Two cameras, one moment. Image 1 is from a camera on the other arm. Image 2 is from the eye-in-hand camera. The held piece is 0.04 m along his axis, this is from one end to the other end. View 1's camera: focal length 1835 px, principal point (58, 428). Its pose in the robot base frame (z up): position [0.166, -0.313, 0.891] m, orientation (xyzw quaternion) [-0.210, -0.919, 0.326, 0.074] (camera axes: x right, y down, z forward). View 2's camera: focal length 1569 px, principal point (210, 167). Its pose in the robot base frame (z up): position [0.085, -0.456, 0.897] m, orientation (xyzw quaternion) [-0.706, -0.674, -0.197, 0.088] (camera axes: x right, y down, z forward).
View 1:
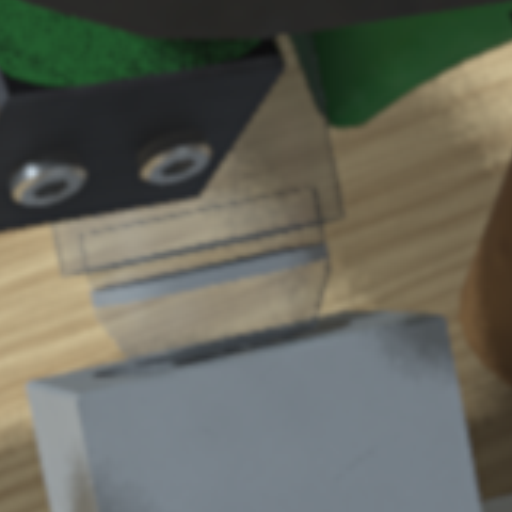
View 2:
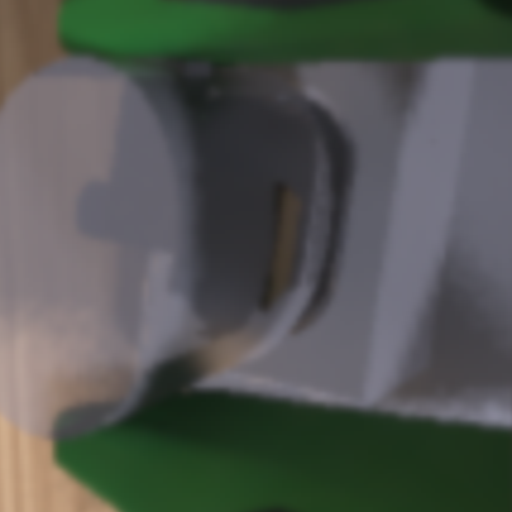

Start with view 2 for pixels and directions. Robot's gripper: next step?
It's lined up and straight, so push it straight in.
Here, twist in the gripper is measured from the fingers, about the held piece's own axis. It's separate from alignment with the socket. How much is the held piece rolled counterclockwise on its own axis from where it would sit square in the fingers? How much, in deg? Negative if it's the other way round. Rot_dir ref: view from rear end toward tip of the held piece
-8
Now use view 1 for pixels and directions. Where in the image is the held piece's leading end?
(223, 346)
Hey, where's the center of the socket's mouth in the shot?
(224, 348)
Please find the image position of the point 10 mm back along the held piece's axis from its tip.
(200, 227)
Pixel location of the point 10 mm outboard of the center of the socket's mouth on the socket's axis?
(200, 229)
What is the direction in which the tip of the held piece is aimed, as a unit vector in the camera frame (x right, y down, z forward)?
[0.20, 0.97, 0.12]
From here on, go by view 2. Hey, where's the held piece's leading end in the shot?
(273, 210)
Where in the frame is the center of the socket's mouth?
(273, 210)
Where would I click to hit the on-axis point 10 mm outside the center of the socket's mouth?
(233, 218)
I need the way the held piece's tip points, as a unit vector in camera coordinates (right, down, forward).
[0.37, -0.04, 0.93]
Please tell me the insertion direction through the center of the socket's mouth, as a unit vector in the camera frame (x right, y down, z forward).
[0.37, -0.04, 0.93]
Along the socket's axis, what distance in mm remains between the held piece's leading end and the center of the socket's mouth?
0.2 mm
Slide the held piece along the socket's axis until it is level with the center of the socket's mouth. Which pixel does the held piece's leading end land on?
(273, 210)
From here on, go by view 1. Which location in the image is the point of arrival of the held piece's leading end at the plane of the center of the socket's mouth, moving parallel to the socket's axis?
(224, 348)
